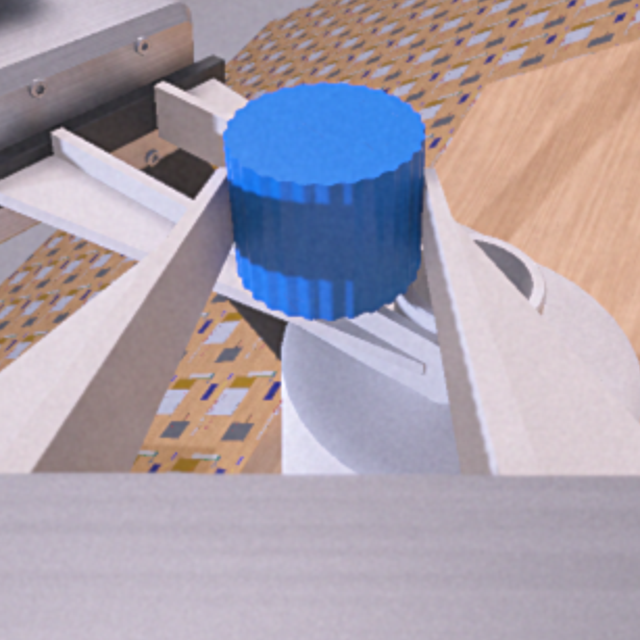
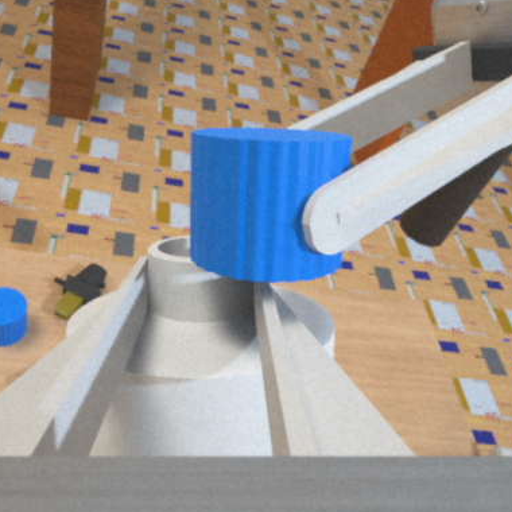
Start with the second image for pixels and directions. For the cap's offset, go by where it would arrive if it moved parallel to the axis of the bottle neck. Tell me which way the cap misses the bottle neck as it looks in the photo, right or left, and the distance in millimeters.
Right, 17.0 millimeters
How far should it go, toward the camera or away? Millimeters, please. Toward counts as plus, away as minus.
-23.7 mm
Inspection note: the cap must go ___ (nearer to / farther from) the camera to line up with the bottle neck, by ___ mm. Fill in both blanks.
Farther from, 23.7 mm
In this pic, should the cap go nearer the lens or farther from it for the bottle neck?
Farther
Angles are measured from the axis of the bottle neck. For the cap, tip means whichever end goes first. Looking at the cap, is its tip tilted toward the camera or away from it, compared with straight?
away
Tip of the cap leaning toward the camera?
No
